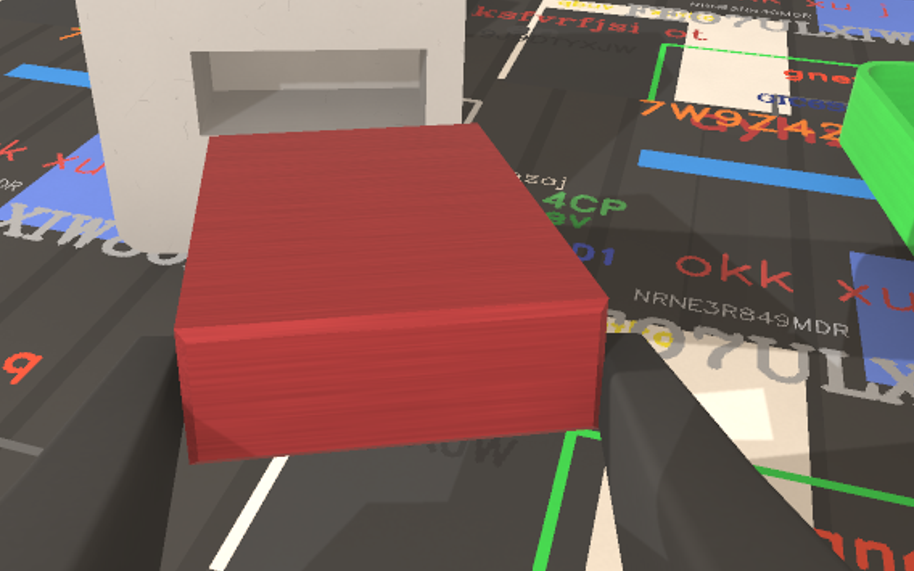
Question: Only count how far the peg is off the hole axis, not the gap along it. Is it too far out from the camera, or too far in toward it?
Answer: Too far in toward the camera, 2.3 mm.

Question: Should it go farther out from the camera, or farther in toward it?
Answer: Farther out from the camera, 2.3 mm.

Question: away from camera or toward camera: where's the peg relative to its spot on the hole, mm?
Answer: toward camera, 2.3 mm

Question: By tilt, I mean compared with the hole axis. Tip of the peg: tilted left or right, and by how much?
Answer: Left by 4°

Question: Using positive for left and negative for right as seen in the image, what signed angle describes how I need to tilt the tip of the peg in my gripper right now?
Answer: -4°

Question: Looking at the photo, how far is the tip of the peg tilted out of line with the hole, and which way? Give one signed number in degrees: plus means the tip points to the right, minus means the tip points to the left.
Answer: -4°

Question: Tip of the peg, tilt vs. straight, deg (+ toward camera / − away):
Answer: -10°

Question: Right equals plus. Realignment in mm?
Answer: -6.6 mm
